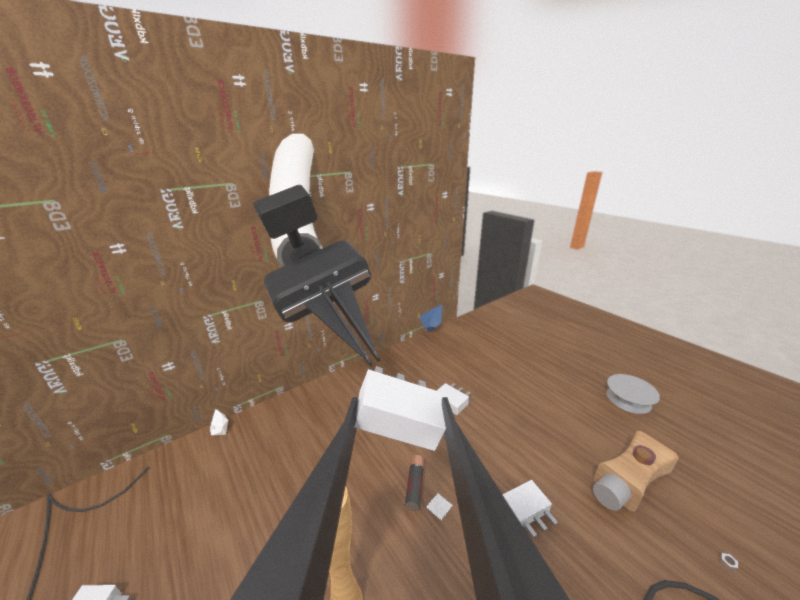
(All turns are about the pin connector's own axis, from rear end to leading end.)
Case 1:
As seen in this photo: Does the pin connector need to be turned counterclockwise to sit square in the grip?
yes
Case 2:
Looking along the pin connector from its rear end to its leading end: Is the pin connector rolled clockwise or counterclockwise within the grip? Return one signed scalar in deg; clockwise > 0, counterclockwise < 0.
20
